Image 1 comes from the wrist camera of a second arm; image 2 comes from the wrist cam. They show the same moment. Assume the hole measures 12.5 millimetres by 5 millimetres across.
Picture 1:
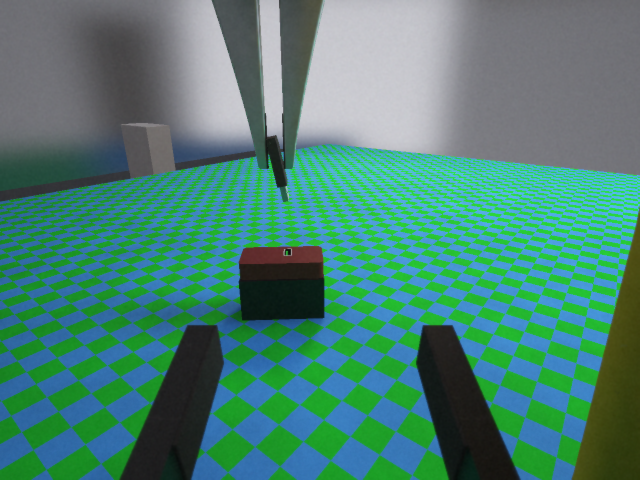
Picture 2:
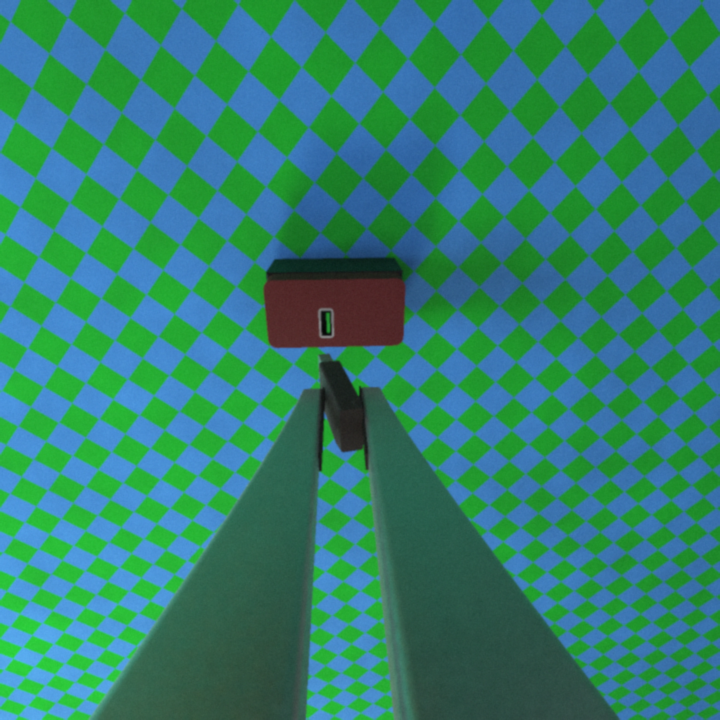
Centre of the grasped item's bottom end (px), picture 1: (286, 199)
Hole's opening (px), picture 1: (287, 252)
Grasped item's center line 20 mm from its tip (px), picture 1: (280, 174)
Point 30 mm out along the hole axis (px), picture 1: (286, 216)
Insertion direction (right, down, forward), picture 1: [0.00, 0.93, 0.37]
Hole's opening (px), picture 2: (326, 323)
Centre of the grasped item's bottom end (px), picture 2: (324, 368)
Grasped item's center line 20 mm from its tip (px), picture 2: (334, 390)
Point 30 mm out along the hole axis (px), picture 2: (324, 347)
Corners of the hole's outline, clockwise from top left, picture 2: (320, 310), (331, 310), (332, 335), (321, 336)
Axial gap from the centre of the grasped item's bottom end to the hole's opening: 42 mm
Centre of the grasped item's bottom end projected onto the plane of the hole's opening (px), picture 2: (326, 331)
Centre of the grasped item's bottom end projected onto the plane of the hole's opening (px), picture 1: (287, 250)
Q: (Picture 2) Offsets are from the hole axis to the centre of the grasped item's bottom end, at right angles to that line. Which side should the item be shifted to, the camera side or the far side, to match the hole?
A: The camera side, 4 mm.
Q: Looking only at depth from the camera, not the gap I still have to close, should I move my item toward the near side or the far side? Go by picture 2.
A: Toward the near side.
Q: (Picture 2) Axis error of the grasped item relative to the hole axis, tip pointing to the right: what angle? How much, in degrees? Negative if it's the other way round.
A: -11
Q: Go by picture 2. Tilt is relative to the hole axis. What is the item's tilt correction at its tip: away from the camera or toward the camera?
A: The tip needs 2° toward the camera.
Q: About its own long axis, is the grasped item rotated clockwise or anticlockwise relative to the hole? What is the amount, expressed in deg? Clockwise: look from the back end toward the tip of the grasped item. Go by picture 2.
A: 0°
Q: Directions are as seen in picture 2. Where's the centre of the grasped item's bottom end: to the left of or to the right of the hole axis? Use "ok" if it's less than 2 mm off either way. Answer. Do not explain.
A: ok
